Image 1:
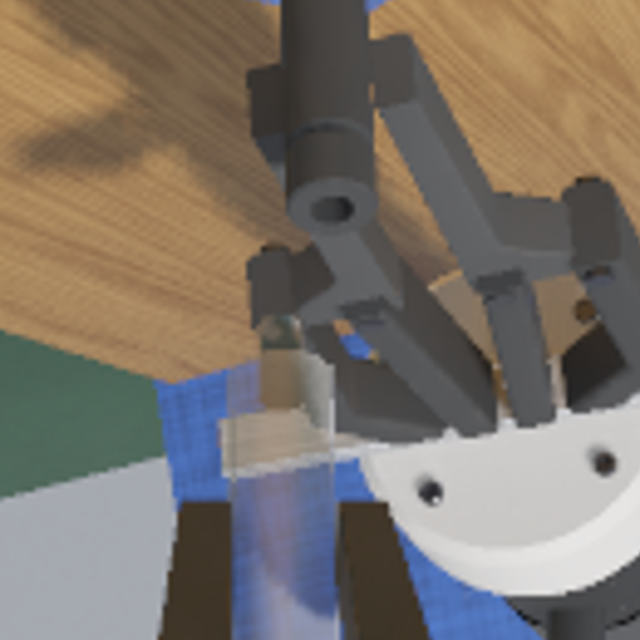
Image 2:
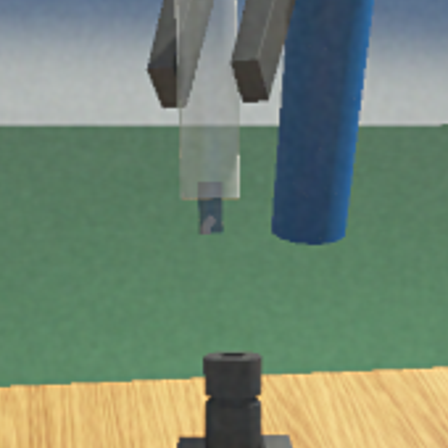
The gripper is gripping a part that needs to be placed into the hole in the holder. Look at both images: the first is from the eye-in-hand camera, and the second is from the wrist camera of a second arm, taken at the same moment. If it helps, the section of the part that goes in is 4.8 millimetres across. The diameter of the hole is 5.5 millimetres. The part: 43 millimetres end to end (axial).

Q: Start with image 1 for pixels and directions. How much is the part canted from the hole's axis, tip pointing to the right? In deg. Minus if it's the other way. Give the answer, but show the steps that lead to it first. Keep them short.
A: Tip at (280, 325)
30 mm back along its center line: (283, 571)
If it were straight, that would be at (286, 571)
The difference has a component of 3.1 px to the left
At about 9.59 px/mm, that's 3.1 / 9.59 = 0.3 mm
Its back end leans asin(0.3 / 30) = 1° that way, so its tip points to the right
=> 1

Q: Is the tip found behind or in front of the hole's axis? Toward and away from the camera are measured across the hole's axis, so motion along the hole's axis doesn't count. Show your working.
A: Image 1: tip at (280, 325), hole at (332, 210)
Image 2: tip at (211, 233), hole at (232, 355)
Let g be the gap along the axis, d the offset away from image 1's camera, and s the offset to the right in image 1
s ≈ -6.5 mm
In image 1 it looks 12.1 mm out along the axis: 0.8 g + 0.6 d + 0.01 s = 12.1
In image 2 it looks 23.5 mm out along the axis: 0.99 g - 0.13 d - 0.03 s = 23.5
Solving: g = 22.3 mm, d = -9.5 mm
=> In front
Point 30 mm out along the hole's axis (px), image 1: (341, 427)
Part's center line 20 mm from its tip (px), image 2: (208, 123)
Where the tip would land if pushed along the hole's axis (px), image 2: (212, 348)
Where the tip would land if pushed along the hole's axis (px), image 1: (275, 162)
